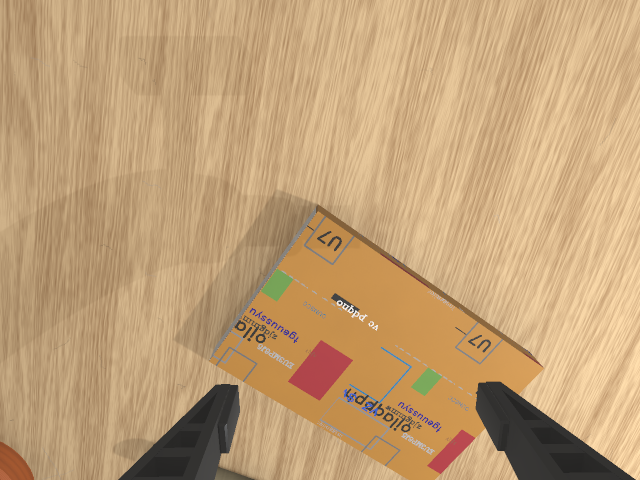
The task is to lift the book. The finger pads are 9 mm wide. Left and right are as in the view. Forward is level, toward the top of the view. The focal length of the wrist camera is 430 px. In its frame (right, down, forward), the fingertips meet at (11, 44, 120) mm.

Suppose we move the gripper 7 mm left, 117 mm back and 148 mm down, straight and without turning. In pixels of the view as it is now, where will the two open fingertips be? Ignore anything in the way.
(276, 406) and (372, 405)

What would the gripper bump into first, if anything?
Nothing

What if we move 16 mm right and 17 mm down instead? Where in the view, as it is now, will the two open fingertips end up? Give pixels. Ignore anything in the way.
(298, 364) and (507, 362)

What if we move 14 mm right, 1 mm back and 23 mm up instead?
(281, 464) and (570, 462)
